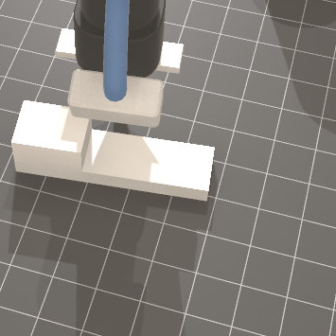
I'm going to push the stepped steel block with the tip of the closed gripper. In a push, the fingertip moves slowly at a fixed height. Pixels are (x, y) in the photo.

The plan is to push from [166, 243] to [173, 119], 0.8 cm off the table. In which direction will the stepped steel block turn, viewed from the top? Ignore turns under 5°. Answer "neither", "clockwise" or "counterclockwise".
counterclockwise
